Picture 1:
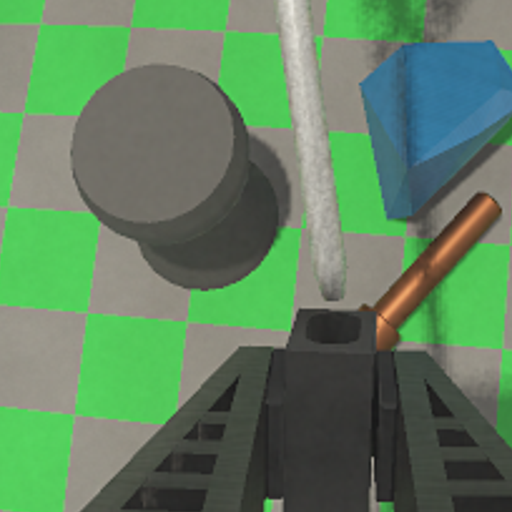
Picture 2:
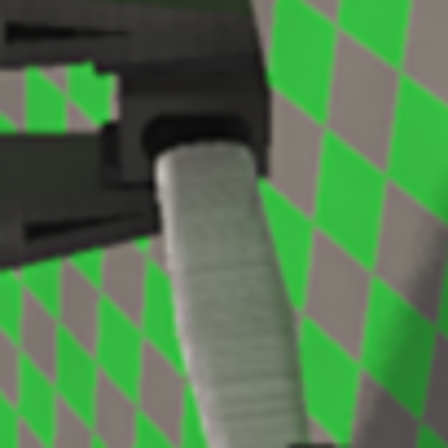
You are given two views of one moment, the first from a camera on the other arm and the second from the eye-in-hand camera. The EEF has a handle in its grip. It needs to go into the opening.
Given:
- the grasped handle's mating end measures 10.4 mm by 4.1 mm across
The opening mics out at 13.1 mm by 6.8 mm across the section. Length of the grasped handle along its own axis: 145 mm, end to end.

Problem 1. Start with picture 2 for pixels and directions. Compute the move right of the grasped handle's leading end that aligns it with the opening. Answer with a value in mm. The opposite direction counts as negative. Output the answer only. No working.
-0.3
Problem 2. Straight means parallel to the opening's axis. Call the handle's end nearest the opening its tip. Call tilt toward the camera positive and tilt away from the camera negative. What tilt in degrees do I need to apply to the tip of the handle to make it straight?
+9.4°
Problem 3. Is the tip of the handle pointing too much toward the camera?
No
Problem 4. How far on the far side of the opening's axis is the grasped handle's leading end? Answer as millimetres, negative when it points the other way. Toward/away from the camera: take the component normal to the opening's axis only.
-0.1
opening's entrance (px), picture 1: (333, 327)
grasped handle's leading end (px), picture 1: (333, 294)
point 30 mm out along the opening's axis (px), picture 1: (340, 86)
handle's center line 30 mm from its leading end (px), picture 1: (298, 52)
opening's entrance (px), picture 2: (197, 139)
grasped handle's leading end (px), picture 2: (203, 155)
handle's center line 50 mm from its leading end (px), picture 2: (236, 321)
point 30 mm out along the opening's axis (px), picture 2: (216, 271)
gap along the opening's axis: 4.2 mm
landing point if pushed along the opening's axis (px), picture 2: (200, 138)
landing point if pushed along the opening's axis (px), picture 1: (332, 327)
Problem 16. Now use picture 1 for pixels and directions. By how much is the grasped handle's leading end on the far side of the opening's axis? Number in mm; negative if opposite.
+0.3
